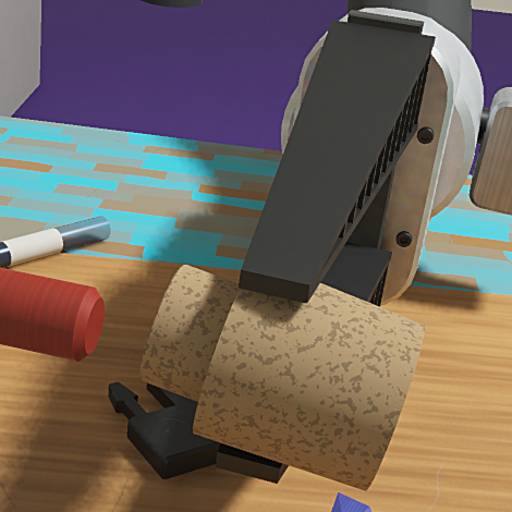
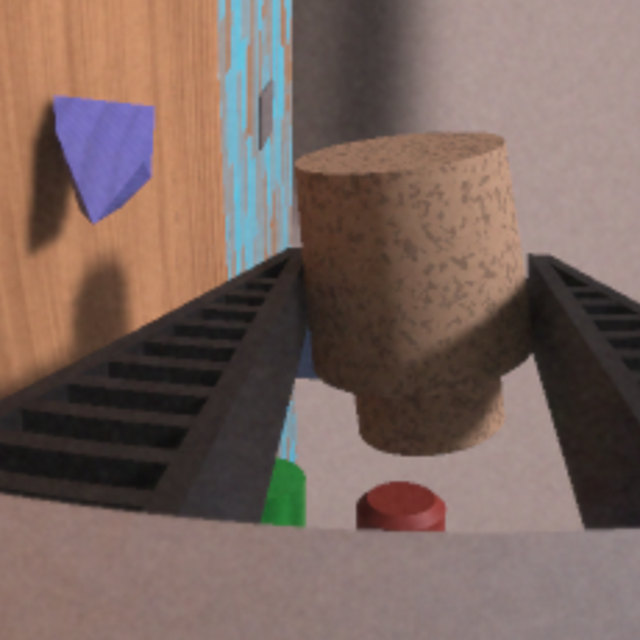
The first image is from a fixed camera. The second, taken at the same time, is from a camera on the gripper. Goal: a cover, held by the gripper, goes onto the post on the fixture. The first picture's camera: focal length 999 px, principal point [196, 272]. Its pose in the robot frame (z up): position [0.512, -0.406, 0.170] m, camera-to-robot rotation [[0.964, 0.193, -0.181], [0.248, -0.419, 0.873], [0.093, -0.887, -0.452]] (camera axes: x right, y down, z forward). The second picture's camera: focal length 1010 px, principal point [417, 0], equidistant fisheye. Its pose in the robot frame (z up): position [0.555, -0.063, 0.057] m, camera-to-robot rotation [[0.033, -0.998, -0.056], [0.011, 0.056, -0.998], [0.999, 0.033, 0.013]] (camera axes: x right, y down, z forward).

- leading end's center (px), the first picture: [163, 322]
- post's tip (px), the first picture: [94, 326]
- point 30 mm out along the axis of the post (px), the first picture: [229, 354]
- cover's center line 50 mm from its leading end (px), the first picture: [391, 406]
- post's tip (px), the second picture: [401, 498]
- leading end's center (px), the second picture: [432, 424]
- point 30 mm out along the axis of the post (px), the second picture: [406, 353]
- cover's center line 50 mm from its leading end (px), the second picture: [400, 155]
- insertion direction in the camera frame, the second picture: [-0.03, 1.00, 0.06]
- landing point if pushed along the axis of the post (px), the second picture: [428, 496]
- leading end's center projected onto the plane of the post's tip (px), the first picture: [94, 307]
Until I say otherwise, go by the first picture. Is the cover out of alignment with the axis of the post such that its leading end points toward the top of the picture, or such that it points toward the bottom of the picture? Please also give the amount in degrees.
up, 8.1°
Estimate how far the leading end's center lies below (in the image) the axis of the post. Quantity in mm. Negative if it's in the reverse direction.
-3.8
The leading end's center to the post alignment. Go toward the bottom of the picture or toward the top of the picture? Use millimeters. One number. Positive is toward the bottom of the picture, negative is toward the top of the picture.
3.8
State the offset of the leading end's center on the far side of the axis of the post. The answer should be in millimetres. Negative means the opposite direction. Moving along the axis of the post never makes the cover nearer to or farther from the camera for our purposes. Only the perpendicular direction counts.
-3.4
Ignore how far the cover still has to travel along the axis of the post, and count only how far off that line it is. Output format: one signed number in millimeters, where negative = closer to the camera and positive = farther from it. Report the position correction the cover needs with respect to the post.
3.4
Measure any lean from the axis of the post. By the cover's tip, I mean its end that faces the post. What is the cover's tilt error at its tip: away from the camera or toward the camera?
The tip is off by 2.4° toward the camera.
